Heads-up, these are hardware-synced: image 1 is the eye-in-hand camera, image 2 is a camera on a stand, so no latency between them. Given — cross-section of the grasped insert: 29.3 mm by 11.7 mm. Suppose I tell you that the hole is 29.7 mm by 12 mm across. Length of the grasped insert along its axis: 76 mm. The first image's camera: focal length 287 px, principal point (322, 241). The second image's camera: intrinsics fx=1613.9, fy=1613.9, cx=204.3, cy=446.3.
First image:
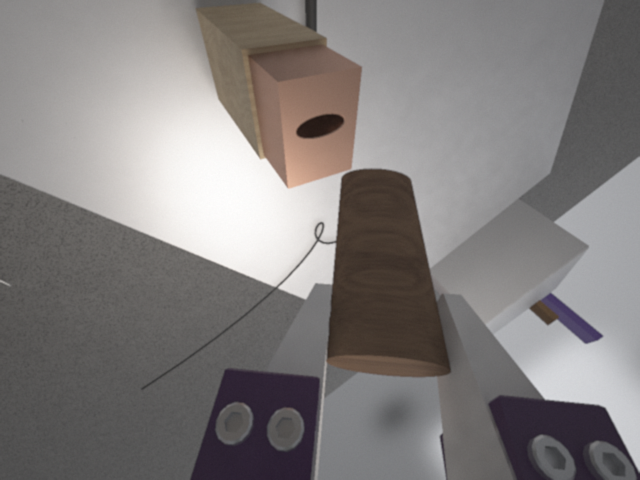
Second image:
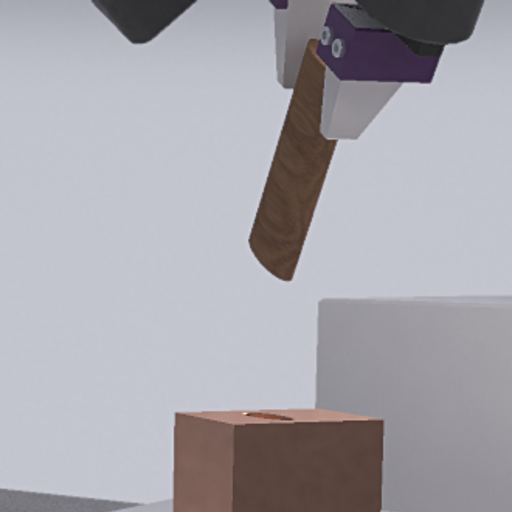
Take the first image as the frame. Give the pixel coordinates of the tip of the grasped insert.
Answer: (376, 180)

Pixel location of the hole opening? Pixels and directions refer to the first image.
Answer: (321, 126)

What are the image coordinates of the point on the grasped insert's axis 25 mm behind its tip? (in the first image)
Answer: (378, 220)

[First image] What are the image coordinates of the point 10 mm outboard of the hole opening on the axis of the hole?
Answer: (330, 134)

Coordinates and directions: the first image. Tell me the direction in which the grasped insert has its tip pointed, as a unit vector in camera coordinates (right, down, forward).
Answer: [0.09, -0.72, 0.69]

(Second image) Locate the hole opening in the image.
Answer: (267, 416)

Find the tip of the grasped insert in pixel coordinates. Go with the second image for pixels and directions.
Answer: (270, 257)

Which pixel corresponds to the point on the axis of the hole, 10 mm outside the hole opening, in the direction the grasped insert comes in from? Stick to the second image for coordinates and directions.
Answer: (268, 388)

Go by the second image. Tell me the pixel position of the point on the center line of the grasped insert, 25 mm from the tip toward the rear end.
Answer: (289, 196)

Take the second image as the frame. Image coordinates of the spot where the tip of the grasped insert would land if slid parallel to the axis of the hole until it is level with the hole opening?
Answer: (266, 417)

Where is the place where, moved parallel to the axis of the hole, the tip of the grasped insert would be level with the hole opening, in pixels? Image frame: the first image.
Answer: (314, 123)

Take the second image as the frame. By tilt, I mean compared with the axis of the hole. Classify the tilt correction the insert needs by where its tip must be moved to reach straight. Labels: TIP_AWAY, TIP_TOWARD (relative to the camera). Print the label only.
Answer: TIP_TOWARD

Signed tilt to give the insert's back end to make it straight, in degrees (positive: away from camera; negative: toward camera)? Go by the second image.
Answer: +31°

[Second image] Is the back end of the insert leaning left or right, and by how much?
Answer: Right, 14°

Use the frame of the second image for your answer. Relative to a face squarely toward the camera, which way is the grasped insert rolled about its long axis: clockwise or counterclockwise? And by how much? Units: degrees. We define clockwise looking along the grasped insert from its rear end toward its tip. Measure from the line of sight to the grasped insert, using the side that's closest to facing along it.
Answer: 34° counterclockwise

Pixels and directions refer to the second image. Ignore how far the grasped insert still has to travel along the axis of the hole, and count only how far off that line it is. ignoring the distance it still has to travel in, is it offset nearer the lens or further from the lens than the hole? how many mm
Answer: nearer the lens, 4.9 mm
